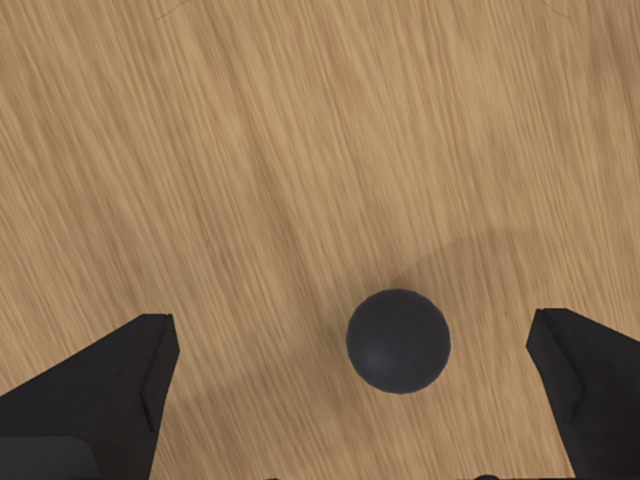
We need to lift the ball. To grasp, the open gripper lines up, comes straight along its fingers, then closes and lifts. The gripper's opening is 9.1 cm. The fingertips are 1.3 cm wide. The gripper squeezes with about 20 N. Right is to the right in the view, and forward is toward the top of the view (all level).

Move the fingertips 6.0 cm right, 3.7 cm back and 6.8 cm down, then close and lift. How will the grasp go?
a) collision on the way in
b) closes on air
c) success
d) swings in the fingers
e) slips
a

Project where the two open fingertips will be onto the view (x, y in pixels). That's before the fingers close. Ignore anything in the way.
(376, 351) and (599, 348)

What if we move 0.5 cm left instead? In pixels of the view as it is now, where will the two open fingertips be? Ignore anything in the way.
(158, 332) and (512, 327)

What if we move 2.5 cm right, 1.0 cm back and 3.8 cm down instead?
(282, 315) and (552, 311)

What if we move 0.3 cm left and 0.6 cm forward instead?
(164, 310) and (521, 305)

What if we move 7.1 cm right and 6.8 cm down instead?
(406, 263) and (638, 260)

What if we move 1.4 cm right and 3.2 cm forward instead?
(227, 209) and (599, 205)

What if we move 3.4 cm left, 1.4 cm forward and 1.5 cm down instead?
(67, 263) and (392, 259)
